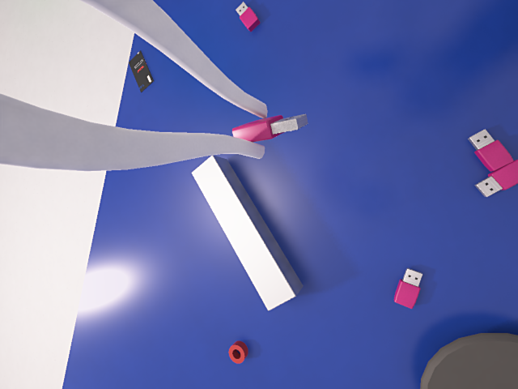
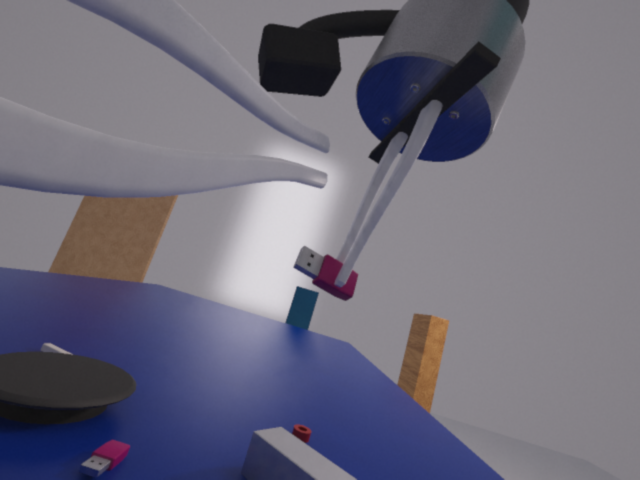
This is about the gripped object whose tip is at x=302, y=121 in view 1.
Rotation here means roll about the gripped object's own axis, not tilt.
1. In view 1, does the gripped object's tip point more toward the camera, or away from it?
toward
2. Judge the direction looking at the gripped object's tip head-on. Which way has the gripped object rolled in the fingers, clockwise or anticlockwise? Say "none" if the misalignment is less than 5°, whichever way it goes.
anticlockwise
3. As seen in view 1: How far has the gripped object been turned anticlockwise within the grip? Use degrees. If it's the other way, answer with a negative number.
24.8
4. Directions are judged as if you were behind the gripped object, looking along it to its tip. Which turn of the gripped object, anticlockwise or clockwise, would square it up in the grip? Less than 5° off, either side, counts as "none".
anticlockwise
